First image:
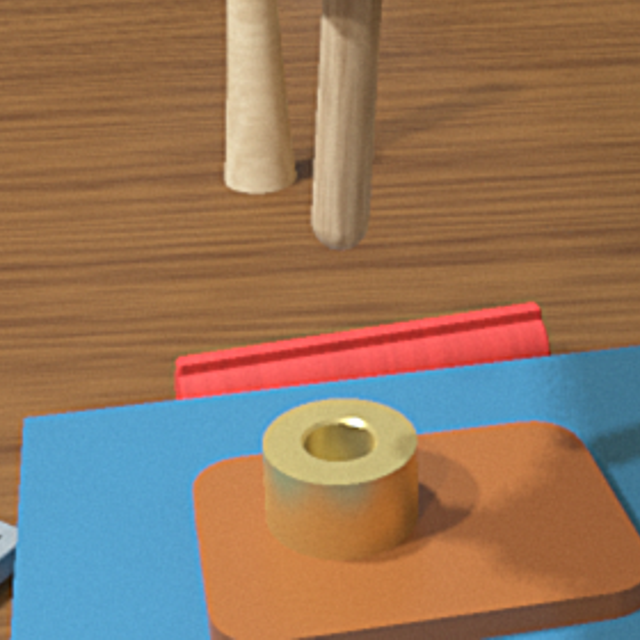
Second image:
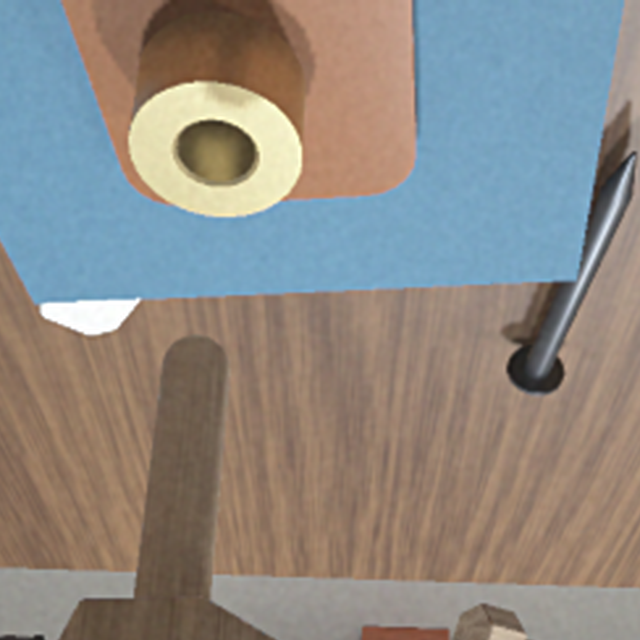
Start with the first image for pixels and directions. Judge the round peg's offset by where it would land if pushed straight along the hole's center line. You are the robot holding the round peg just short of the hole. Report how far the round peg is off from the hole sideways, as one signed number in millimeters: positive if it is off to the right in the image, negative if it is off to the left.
+0.8 mm
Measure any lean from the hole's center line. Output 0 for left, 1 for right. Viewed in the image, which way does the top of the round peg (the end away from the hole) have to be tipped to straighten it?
0
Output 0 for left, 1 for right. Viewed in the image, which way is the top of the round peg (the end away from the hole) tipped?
1
